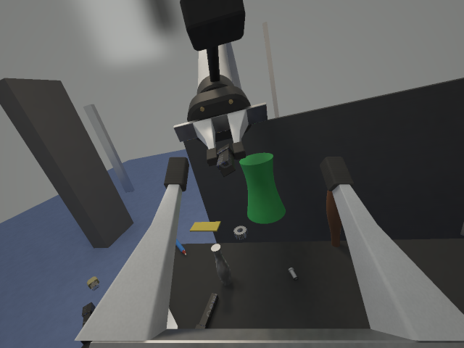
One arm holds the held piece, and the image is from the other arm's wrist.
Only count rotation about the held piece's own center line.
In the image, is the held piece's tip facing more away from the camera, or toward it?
toward

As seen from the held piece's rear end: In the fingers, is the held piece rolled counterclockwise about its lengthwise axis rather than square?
no
